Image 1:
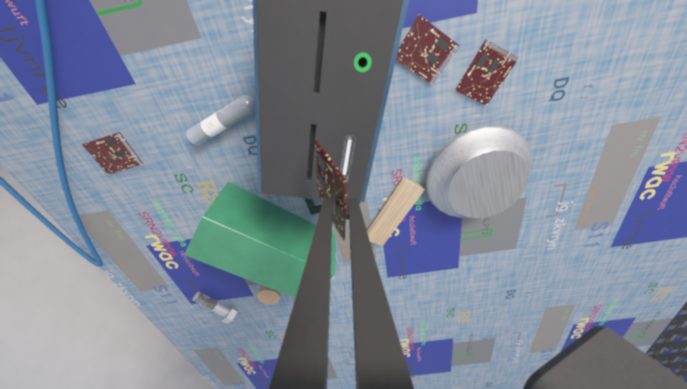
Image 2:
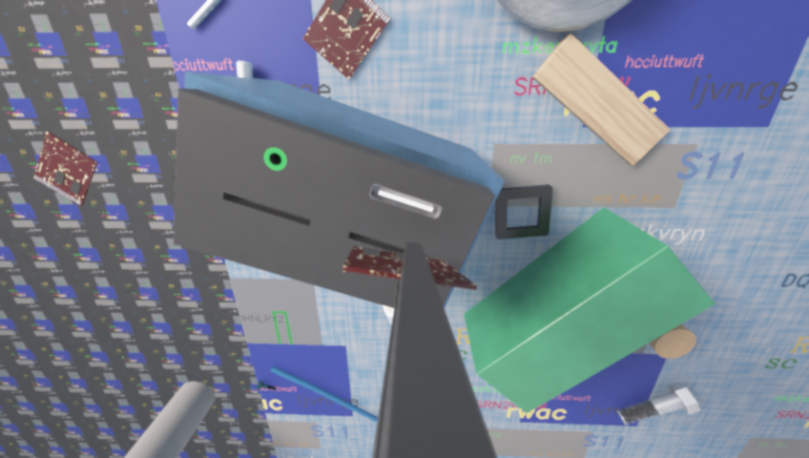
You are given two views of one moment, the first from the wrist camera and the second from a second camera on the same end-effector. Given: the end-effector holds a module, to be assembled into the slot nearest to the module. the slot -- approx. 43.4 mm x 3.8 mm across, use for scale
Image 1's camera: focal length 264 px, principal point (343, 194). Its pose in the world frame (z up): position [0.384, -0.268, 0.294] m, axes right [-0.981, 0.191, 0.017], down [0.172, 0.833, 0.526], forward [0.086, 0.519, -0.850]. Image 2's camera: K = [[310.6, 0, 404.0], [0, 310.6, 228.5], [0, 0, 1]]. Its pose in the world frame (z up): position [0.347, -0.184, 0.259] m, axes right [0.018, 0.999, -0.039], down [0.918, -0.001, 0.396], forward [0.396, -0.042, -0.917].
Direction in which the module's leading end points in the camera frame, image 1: [-0.37, -0.55, 0.75]
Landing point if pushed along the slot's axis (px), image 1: (318, 159)
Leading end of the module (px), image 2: (398, 254)

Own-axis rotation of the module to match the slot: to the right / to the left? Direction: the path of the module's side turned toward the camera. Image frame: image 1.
Right

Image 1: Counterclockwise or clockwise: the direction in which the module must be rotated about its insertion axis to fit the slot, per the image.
clockwise
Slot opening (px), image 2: (389, 247)

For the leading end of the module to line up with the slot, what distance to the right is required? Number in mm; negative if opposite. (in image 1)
-6.1

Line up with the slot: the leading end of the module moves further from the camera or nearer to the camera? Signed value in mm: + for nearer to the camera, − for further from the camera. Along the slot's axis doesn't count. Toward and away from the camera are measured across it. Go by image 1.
3.1
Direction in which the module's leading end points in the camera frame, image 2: [-0.10, -0.07, 0.99]

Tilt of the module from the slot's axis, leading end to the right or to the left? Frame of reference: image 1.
Left

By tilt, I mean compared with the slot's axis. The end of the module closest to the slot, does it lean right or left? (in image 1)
It leans left.
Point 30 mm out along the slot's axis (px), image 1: (306, 172)
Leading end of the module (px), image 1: (317, 168)
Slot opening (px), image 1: (311, 153)
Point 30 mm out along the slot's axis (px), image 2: (384, 279)
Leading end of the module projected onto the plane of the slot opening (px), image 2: (400, 240)
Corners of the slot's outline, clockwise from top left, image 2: (349, 231), (431, 257), (428, 263), (348, 238)

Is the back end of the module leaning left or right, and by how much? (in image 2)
Right, 5°
